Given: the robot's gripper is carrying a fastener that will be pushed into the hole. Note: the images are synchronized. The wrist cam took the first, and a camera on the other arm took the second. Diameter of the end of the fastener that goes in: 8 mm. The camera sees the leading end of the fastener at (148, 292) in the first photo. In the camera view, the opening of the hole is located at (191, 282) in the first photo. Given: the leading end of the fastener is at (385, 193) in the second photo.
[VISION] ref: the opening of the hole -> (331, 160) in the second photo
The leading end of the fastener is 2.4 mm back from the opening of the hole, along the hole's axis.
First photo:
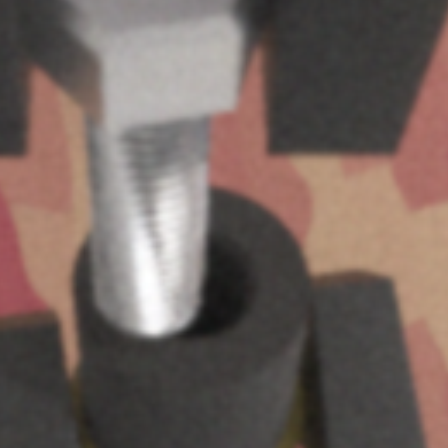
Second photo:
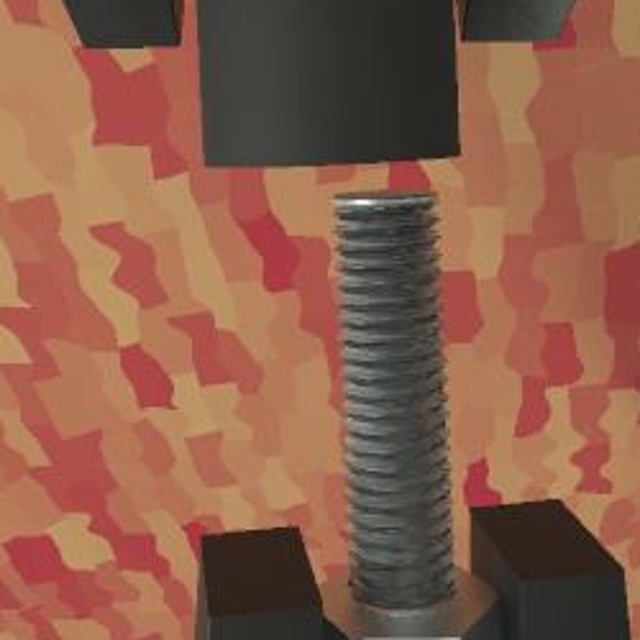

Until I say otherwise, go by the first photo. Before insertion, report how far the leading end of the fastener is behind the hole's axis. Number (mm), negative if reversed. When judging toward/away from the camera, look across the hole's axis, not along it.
-2.4
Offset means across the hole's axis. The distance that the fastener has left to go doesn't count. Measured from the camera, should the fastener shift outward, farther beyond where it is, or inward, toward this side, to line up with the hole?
Outward
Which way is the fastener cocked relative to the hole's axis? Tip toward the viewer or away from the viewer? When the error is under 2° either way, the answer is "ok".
ok
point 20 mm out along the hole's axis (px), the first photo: (199, 125)
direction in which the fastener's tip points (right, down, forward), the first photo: [-0.01, 0.49, 0.87]
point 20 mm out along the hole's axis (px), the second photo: (343, 431)
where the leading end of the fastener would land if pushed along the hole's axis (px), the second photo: (383, 159)
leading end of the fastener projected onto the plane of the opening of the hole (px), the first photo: (148, 308)
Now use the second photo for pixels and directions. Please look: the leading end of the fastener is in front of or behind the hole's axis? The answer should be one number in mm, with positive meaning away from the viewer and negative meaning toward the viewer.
-1.6
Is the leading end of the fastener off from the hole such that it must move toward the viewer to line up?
no
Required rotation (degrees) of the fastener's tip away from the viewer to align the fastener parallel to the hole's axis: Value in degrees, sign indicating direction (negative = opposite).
0
